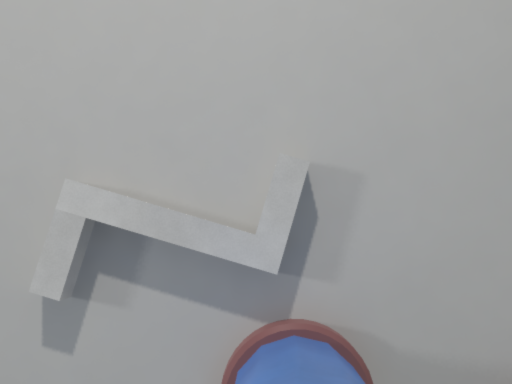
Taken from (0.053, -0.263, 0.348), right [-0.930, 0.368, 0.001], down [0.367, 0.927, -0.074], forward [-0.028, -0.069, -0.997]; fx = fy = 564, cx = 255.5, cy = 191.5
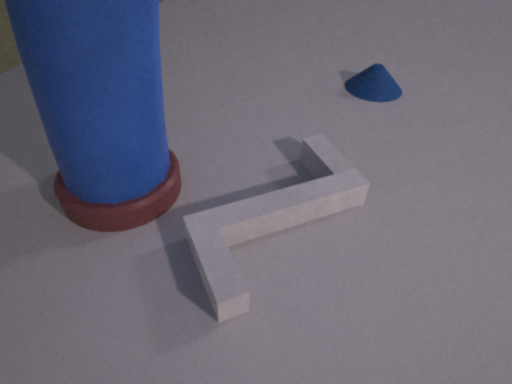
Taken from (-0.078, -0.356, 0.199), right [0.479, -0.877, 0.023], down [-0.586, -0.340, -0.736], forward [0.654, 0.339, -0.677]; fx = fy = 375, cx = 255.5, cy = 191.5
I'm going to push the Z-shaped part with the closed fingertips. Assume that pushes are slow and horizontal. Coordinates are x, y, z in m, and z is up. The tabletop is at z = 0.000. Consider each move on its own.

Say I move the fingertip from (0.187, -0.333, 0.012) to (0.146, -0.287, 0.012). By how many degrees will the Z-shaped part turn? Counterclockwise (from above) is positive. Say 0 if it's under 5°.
11

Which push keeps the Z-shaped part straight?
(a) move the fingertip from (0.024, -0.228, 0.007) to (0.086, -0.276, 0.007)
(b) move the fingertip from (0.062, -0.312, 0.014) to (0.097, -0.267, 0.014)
(a)

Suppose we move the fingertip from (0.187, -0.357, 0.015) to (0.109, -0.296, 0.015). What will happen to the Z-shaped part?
It slides along with almost no turn.
